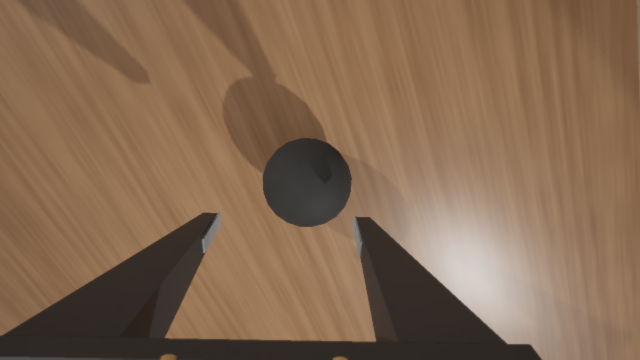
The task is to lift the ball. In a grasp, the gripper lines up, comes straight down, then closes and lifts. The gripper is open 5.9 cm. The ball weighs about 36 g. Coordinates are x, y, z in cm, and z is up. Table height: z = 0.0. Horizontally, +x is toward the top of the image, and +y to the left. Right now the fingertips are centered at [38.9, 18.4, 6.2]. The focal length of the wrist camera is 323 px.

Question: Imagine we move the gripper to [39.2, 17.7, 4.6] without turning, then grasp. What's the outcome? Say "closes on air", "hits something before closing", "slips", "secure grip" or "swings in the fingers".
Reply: slips

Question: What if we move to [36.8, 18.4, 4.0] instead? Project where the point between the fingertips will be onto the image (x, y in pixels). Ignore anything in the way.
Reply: [291, 235]

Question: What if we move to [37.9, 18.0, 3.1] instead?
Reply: [299, 208]
